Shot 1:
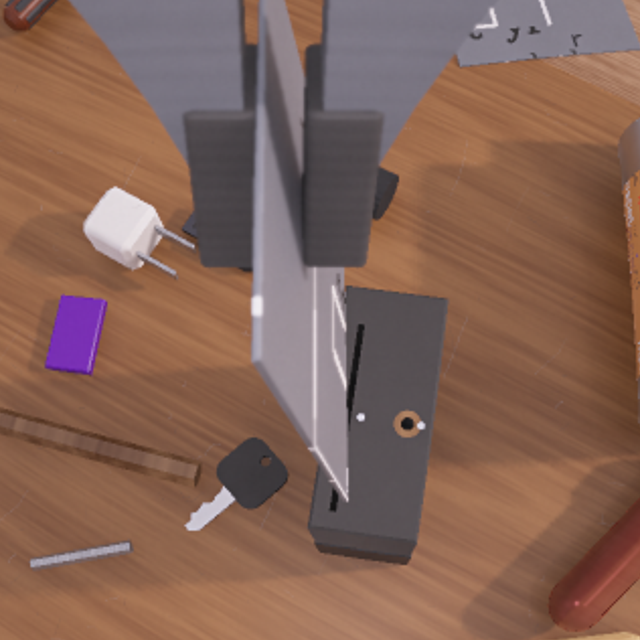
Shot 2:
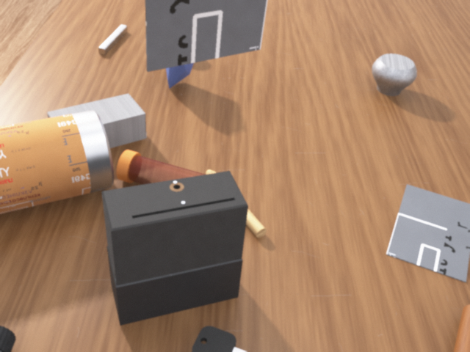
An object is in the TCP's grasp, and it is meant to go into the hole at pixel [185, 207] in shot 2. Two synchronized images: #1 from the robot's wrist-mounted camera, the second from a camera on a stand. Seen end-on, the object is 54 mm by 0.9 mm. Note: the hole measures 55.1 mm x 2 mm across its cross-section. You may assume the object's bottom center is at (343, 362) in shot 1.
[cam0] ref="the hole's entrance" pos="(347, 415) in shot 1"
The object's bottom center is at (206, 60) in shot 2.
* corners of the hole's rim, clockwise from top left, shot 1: (357, 325), (364, 326), (336, 510), (329, 509)
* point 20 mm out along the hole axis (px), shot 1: (345, 397)
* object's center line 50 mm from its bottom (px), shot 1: (307, 255)
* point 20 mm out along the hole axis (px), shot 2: (185, 178)
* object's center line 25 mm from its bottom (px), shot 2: (209, 5)
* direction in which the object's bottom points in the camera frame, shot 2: [-0.09, 0.72, 0.69]
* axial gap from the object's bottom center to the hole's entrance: 82.5 mm
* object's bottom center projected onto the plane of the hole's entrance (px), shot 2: (200, 201)
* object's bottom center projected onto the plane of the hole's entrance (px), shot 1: (351, 447)

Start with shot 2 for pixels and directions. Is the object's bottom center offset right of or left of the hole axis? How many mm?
right, 7.7 mm

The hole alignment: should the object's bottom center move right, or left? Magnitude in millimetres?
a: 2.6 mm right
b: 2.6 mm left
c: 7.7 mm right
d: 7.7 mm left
d

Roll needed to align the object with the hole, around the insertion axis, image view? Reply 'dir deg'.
cw 9

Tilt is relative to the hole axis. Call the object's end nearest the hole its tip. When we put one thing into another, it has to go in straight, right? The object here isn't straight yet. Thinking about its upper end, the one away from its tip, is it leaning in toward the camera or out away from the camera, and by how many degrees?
In toward the camera, 4 degrees.

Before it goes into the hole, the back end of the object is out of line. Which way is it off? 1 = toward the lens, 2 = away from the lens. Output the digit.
1

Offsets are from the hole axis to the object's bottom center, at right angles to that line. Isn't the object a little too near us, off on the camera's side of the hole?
No

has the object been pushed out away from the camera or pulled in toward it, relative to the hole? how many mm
pushed out away from the camera, 5.0 mm

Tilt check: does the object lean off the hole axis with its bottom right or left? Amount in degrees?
left, 1°
